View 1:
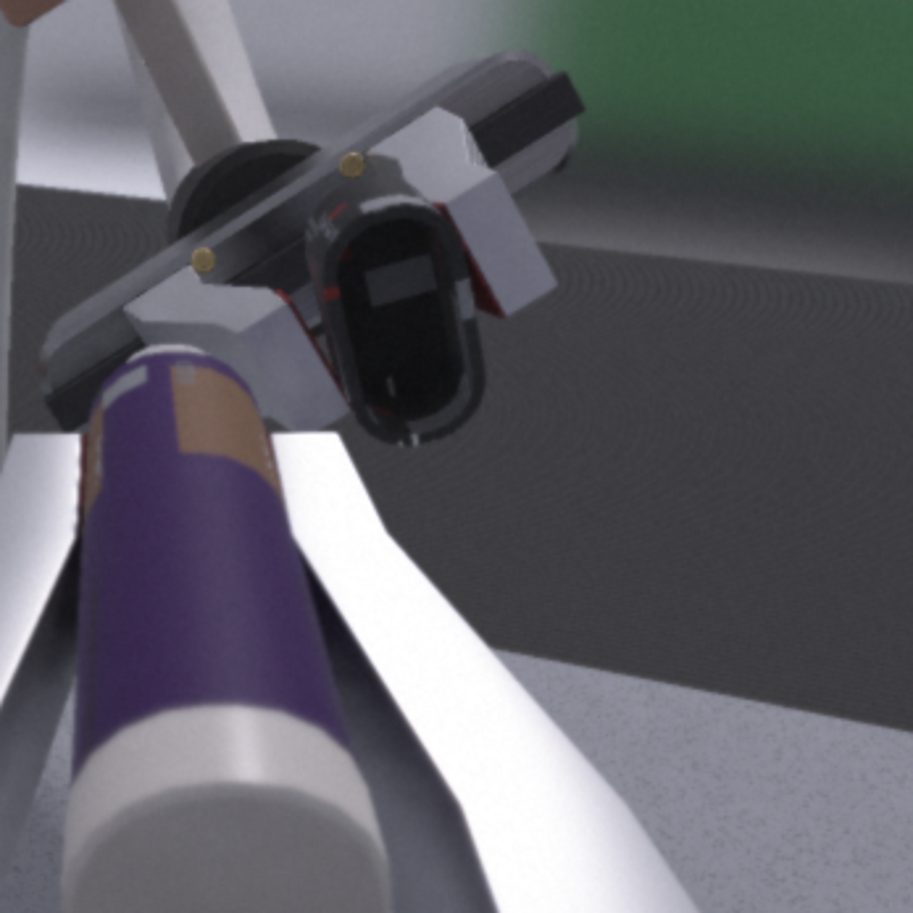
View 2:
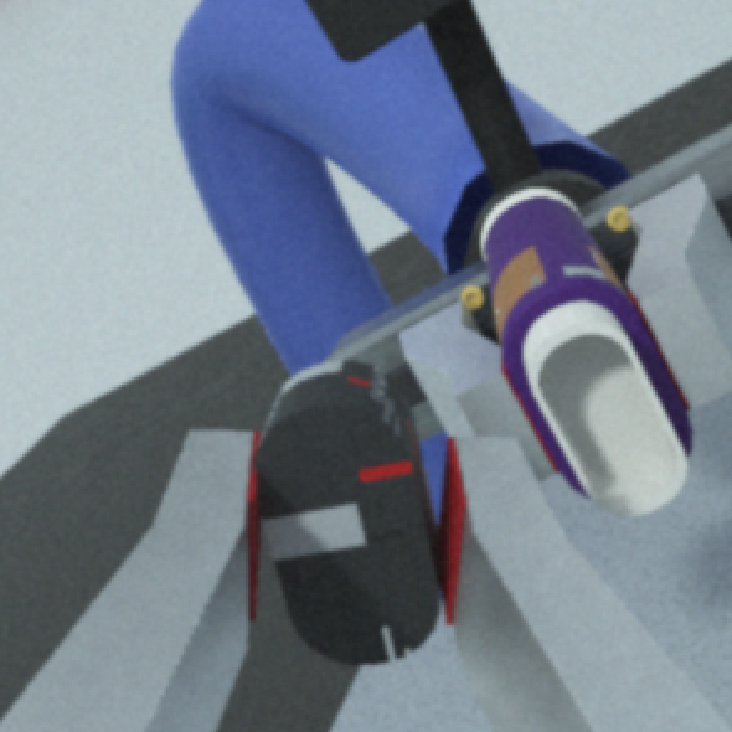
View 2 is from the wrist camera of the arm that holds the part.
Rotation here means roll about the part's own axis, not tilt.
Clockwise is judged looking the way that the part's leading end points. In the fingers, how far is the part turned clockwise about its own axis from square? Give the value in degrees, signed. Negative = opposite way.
-15.1
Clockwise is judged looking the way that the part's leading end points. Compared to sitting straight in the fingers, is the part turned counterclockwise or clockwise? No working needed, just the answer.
counterclockwise
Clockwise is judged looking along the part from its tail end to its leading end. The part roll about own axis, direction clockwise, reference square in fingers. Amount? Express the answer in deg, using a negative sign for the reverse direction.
-15.1
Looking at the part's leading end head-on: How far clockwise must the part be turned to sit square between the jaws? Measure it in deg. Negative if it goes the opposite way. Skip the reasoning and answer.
-15.1
